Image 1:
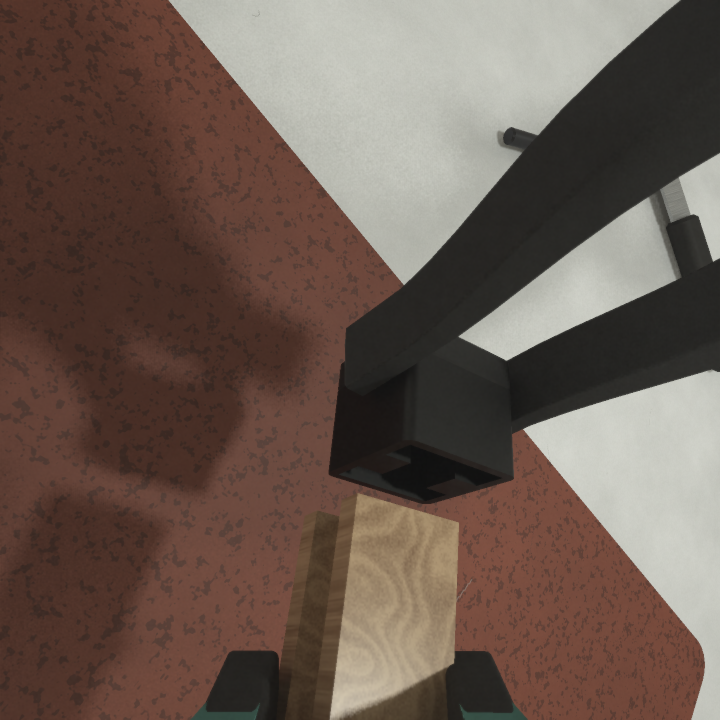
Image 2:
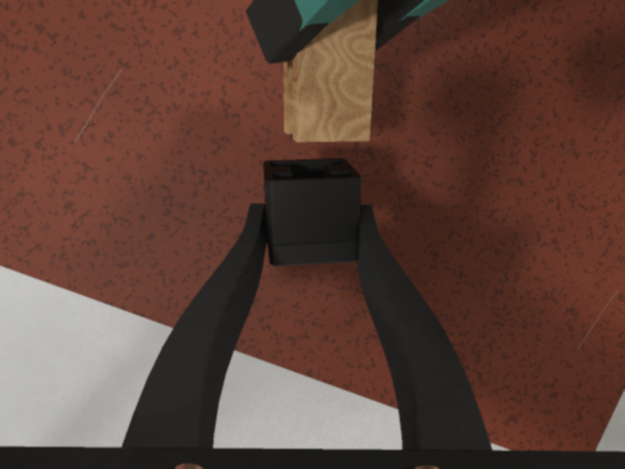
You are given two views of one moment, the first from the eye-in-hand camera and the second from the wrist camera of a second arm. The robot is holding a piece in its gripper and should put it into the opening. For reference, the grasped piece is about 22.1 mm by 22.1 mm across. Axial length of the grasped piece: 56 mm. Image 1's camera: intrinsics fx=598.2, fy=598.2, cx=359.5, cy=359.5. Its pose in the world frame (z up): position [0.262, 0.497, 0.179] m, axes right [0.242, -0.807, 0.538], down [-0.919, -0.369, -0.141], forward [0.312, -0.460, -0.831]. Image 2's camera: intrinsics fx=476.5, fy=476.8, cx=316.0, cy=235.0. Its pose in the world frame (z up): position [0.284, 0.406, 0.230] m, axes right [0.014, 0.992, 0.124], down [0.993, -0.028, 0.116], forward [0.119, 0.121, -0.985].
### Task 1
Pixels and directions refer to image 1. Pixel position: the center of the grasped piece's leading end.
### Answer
(378,519)

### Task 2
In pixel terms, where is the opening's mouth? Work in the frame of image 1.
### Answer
(418,476)

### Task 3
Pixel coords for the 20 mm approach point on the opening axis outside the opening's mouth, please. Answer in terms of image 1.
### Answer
(414,579)

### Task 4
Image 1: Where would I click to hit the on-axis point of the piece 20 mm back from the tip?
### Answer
(367,629)

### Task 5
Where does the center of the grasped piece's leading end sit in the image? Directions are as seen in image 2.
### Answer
(324,136)

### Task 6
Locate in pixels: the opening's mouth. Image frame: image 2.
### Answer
(309,168)

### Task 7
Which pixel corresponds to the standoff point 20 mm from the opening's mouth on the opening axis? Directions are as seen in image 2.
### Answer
(308,101)

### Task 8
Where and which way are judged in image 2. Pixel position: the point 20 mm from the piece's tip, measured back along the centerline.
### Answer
(326,68)

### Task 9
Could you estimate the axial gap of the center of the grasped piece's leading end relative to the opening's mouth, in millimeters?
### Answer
9.1

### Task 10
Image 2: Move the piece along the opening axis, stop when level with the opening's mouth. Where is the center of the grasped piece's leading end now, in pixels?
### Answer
(324,164)

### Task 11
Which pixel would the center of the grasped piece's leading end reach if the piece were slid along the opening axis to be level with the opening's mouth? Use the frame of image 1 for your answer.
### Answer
(381,474)

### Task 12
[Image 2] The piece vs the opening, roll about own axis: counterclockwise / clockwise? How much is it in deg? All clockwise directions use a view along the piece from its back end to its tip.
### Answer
5.4° counterclockwise

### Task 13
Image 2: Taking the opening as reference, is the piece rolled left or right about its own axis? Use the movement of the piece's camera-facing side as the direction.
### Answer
right

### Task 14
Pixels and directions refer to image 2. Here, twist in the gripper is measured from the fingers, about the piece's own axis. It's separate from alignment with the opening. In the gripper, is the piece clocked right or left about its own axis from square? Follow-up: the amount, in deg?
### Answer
29.6° left

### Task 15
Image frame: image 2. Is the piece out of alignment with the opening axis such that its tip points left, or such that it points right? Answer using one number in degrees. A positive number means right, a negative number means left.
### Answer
-1.4

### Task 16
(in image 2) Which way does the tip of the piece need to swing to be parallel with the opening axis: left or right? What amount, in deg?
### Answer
1.4° right

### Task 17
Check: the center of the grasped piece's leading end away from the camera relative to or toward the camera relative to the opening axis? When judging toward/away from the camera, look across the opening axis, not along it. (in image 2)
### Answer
away

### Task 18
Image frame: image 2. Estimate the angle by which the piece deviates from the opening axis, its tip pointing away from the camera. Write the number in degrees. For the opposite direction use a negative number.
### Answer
-1.3
